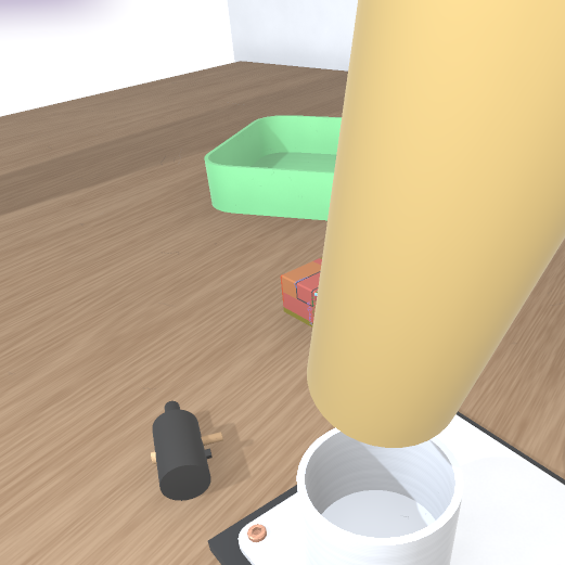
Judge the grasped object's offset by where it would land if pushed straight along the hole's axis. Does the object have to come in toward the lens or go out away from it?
in

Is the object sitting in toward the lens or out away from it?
out

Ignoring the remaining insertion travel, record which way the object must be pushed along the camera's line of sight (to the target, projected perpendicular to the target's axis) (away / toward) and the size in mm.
Toward, 8 mm

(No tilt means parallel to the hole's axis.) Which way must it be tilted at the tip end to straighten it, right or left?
right

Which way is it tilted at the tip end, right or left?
left

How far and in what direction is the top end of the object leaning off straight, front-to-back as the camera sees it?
18° toward the camera

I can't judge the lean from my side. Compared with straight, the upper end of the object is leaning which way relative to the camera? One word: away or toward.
toward
